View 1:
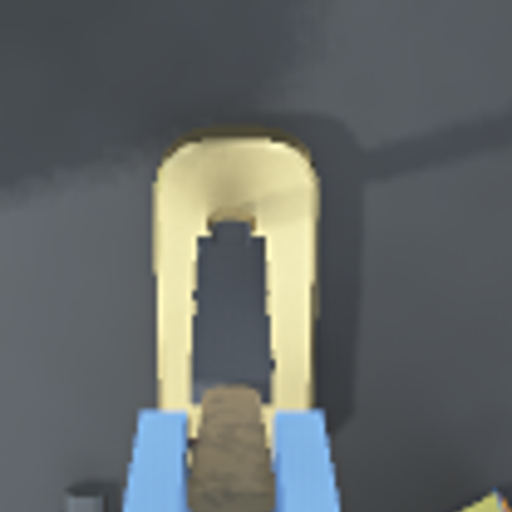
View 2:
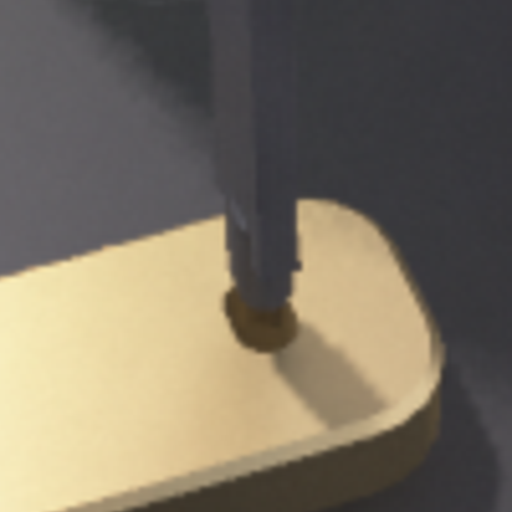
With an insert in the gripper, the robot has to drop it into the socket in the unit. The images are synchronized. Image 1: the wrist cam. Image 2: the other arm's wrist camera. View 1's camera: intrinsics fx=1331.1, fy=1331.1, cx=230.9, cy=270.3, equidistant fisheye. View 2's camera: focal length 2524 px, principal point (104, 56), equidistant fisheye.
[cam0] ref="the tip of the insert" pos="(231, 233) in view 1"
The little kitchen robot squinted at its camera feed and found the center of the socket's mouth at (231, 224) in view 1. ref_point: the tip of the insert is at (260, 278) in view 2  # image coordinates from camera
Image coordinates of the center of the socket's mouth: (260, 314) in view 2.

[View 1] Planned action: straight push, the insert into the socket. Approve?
Yes. It's lined up and straight, so slide it straight in.
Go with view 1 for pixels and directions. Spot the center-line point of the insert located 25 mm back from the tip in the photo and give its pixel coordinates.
(231, 302)
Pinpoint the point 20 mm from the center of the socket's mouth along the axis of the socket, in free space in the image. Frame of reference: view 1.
(231, 275)
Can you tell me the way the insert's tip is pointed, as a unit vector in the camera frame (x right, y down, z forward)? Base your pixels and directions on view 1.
[0.00, -0.36, 0.93]
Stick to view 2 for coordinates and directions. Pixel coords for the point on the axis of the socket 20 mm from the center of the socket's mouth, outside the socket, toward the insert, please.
(253, 132)
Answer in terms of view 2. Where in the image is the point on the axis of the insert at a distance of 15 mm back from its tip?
(255, 139)
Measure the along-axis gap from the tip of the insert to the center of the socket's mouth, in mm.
4.2
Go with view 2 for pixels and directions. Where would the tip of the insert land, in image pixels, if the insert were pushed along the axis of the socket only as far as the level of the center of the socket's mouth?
(262, 314)
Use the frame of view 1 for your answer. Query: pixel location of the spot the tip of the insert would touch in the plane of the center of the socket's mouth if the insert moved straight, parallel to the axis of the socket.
(231, 223)
